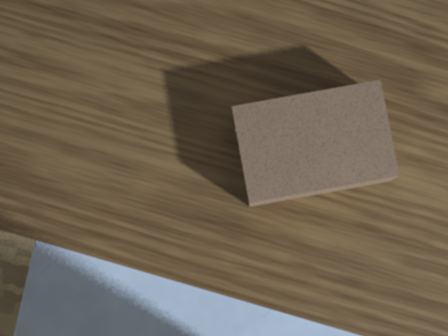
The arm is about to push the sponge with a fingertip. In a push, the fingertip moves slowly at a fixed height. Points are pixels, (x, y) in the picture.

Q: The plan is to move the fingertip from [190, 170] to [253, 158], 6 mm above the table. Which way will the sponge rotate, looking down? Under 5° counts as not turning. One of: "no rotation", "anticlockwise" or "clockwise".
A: no rotation

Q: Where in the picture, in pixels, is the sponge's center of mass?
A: [312, 145]

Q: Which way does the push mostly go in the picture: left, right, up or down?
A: right
